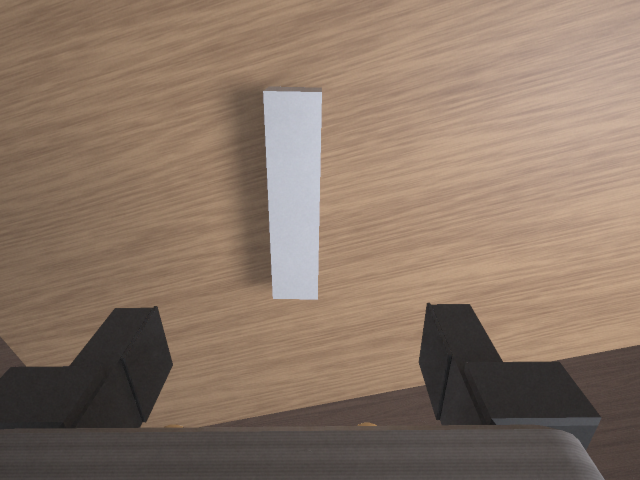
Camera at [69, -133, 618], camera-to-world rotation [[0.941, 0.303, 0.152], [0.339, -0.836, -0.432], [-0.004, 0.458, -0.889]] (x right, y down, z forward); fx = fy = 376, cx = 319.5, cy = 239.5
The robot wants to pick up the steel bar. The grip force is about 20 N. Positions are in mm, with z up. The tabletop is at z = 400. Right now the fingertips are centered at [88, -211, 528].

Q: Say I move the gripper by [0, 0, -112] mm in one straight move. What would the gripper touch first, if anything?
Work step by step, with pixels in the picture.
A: Path of the gripper's tip: [293, 335] to [306, 202]
Height above the table: 128 mm to 15 mm
Nothing is in the way.
Answer: Nothing

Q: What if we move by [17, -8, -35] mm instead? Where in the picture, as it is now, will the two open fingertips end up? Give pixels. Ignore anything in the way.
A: [235, 304] and [430, 302]

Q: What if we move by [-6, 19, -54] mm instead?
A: [205, 209] and [399, 206]

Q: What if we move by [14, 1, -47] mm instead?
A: [239, 267] and [427, 264]

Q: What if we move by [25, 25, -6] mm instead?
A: [268, 286] and [528, 283]
